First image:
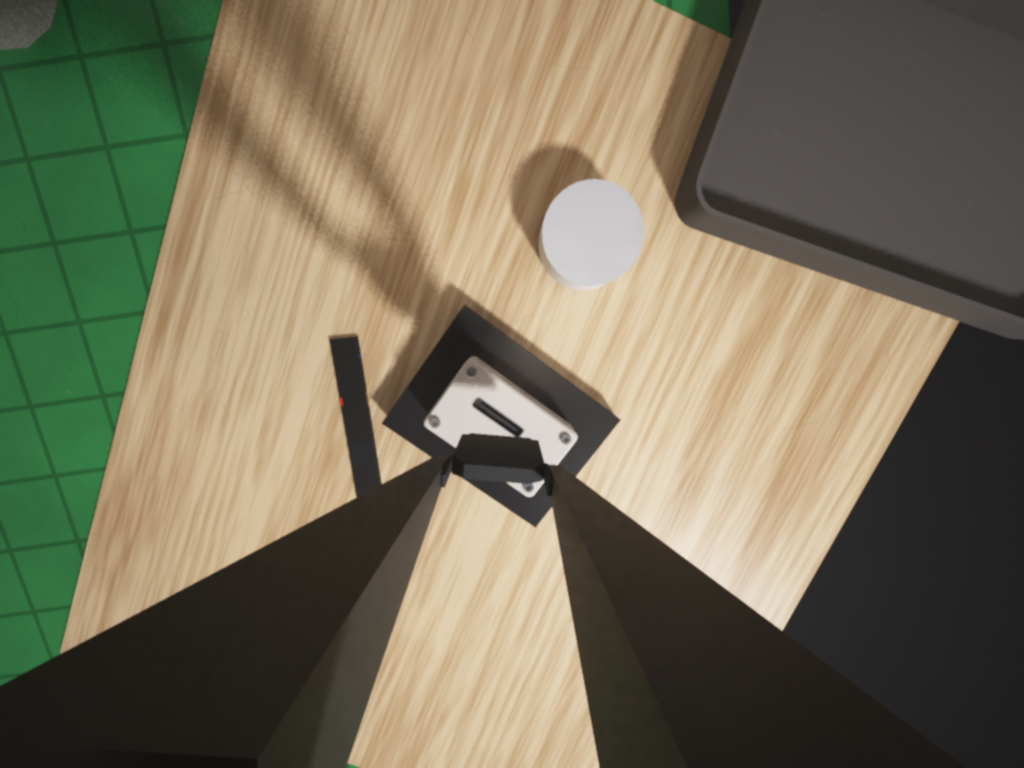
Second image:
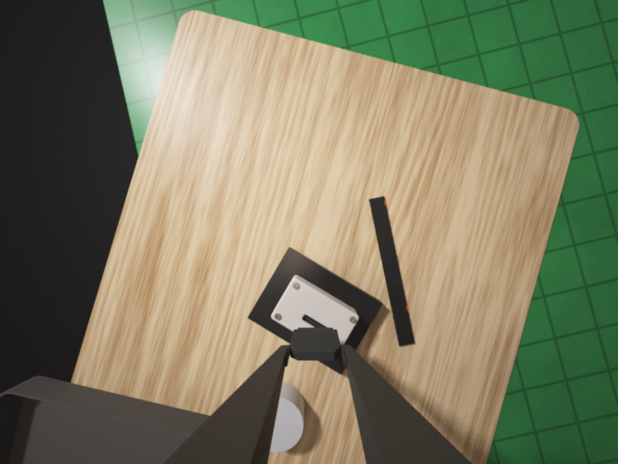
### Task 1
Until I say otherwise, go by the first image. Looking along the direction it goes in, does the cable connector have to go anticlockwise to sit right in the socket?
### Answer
No
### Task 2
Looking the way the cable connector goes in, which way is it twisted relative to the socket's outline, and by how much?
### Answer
Counterclockwise, 31.0°
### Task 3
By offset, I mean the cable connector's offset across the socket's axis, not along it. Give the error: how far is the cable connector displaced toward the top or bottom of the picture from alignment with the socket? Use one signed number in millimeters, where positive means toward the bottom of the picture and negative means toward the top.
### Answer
+4.9 mm
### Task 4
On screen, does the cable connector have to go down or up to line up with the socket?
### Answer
Up
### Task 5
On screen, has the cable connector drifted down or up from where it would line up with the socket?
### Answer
Down
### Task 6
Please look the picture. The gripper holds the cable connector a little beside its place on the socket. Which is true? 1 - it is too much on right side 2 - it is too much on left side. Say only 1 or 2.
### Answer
1
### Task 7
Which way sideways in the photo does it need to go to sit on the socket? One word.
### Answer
left
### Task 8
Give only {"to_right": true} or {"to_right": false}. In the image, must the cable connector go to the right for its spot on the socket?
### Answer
{"to_right": false}
